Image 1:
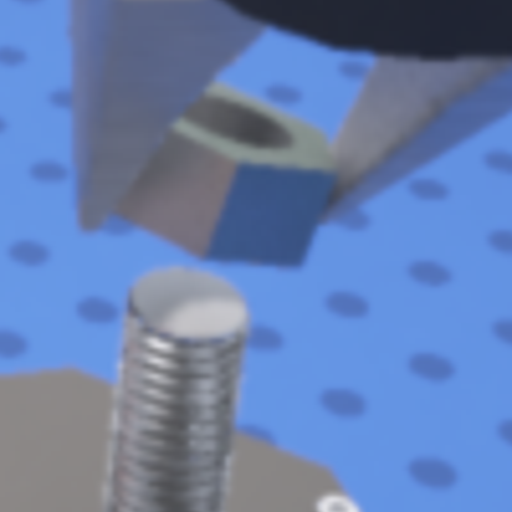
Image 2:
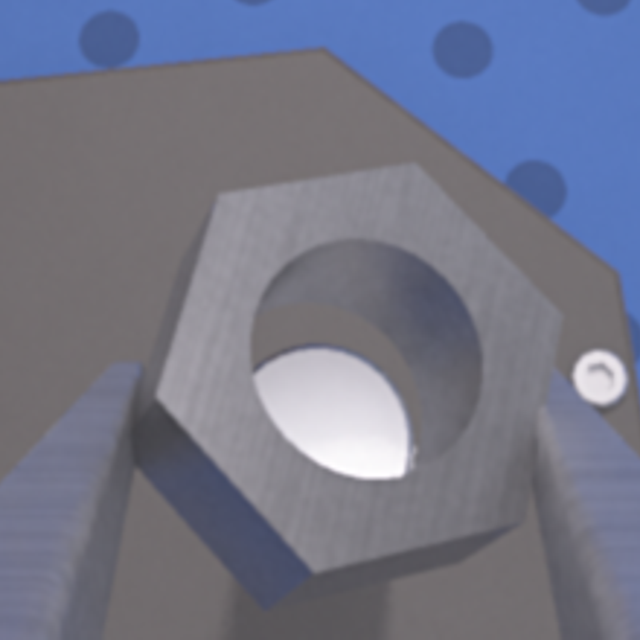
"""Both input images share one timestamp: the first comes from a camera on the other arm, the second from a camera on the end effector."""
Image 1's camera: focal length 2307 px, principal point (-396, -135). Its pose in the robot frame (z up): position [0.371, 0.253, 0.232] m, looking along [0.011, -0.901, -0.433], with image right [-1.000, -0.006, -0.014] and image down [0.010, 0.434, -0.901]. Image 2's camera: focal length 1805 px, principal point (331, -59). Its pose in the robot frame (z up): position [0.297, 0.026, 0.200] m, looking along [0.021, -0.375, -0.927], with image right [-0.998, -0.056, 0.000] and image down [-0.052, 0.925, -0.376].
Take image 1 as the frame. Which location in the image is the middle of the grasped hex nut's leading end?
(196, 216)
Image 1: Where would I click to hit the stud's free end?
(188, 300)
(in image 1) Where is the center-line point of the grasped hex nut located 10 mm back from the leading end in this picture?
(221, 145)
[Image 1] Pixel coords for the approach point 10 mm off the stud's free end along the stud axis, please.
(195, 235)
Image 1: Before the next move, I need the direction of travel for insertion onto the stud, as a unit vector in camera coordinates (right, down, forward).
[0.01, 0.90, 0.43]
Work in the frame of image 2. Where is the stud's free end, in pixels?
(316, 441)
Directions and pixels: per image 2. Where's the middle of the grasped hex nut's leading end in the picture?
(315, 410)
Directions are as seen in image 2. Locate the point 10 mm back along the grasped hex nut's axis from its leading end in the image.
(353, 369)
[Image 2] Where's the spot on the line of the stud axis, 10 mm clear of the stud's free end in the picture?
(315, 424)
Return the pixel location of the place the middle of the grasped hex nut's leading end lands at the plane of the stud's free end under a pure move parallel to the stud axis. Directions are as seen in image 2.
(317, 431)
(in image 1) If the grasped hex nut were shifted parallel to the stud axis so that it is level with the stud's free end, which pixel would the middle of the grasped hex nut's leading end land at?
(186, 296)
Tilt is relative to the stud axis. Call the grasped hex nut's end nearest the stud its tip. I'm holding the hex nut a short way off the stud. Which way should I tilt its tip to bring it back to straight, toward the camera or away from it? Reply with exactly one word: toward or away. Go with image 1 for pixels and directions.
away
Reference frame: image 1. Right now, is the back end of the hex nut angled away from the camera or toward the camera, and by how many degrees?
Away from the camera, 13 degrees
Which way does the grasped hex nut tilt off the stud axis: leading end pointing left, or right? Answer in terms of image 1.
Left
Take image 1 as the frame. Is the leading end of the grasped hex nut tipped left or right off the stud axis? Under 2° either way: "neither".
Left
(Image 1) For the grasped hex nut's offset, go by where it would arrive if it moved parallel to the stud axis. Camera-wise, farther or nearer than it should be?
Farther
